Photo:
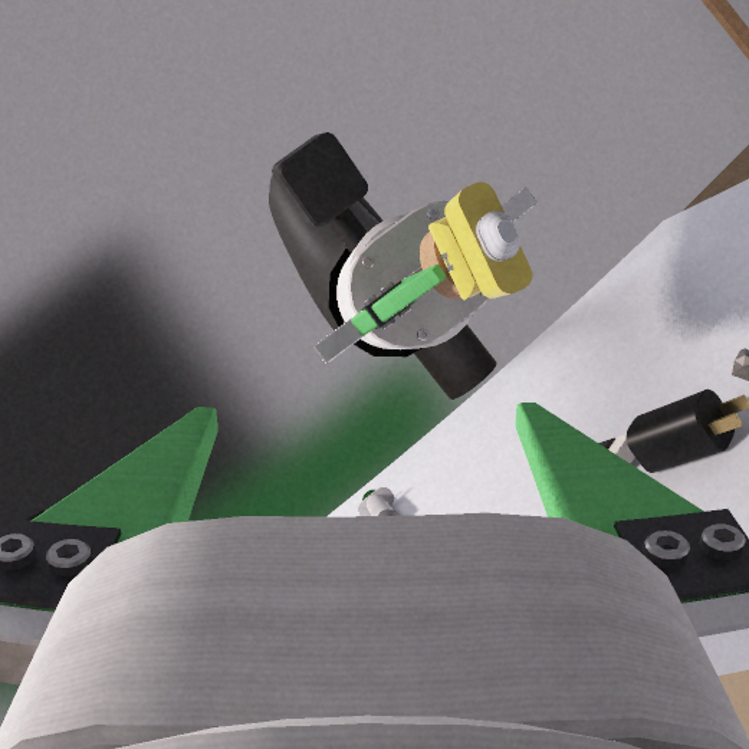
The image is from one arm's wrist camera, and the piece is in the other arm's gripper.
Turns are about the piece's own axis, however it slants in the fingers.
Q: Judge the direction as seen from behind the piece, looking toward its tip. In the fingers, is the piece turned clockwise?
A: no

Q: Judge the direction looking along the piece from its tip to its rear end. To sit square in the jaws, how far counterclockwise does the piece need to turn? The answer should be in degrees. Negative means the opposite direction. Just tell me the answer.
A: 12

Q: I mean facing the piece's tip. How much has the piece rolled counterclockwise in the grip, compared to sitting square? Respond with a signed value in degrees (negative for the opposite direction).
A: -12
